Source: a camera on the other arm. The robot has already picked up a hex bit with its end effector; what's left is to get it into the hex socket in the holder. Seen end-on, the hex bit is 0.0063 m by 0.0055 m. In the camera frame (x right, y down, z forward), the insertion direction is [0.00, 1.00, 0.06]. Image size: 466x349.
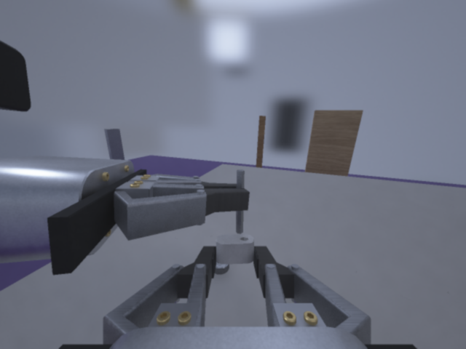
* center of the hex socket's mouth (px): (244, 238)
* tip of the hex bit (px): (239, 232)
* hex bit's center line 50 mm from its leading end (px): (240, 173)
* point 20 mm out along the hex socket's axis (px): (244, 214)
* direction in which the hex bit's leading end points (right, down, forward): [-0.01, 0.98, 0.18]
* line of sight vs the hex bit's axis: 60°
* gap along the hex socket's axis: 3 mm
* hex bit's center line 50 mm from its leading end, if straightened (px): (239, 173)
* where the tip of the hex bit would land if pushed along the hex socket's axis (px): (239, 235)
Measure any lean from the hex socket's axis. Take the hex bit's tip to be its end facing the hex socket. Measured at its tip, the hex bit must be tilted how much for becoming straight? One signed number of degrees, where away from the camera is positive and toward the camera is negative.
-7°
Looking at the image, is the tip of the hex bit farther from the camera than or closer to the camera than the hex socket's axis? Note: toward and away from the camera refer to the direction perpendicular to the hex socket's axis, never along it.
farther
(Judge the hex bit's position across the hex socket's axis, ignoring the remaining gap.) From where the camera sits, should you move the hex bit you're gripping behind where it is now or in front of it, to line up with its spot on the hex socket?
In front
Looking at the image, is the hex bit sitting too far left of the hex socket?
Yes
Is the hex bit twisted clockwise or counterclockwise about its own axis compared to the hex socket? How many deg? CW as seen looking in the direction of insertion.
Can't tell exactly from this view: probably between 22° clockwise and 40° counterclockwise. A closer look or another angle would help.
